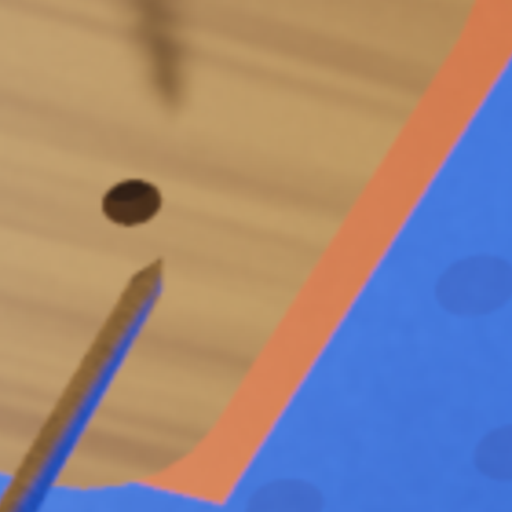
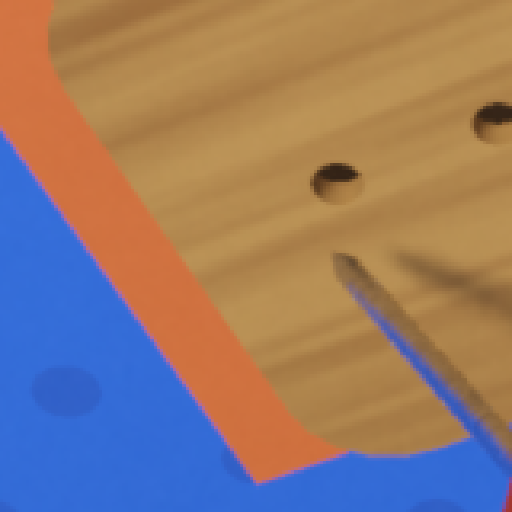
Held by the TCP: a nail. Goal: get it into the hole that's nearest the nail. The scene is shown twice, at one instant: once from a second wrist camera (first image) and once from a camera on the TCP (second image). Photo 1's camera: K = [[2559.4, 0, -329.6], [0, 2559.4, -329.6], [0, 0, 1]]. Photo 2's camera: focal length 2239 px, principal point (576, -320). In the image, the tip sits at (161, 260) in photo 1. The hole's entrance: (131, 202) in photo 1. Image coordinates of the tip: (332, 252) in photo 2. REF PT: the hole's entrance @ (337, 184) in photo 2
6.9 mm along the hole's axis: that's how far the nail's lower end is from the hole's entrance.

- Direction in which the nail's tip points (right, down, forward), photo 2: [-0.44, -0.16, 0.88]

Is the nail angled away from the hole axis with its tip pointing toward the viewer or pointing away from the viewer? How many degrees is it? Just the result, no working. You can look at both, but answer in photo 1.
15° away

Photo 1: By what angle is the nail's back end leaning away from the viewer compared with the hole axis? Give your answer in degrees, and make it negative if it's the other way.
-15

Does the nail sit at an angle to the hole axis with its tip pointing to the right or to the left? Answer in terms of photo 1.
Right

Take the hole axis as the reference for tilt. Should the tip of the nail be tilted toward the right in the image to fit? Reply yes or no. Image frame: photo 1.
no
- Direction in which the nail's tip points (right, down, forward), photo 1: [0.47, -0.34, 0.82]
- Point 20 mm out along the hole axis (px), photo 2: (319, 365)
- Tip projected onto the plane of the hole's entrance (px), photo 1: (142, 194)
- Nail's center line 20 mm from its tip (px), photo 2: (429, 362)
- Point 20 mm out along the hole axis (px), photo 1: (187, 410)
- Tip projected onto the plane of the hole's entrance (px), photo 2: (338, 194)

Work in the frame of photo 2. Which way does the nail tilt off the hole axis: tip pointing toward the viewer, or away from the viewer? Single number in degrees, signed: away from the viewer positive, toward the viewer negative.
20

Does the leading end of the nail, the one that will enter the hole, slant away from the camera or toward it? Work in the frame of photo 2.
away
